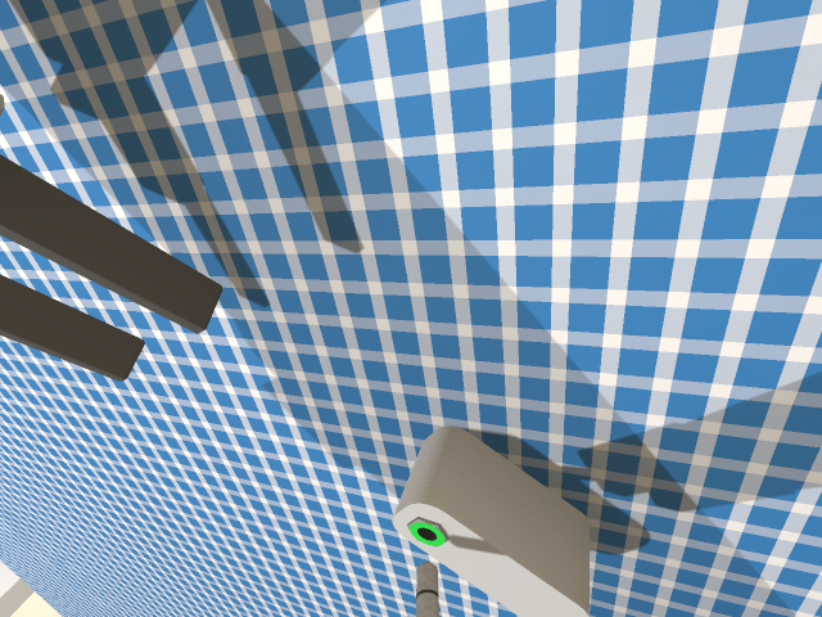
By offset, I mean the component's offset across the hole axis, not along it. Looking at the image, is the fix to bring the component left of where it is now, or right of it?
The fix is to bring it left.
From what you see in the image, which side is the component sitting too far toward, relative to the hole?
The right
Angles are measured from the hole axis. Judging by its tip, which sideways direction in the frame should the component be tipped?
Right
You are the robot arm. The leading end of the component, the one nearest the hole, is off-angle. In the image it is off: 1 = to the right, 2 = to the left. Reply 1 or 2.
2
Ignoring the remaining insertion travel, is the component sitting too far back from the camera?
Yes.
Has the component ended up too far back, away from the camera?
Yes
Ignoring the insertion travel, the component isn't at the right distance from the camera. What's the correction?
Bring it closer to the camera.
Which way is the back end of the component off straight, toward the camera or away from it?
Toward the camera, by 13°.
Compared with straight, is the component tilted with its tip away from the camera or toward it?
It's tilted with its tip away from the camera.
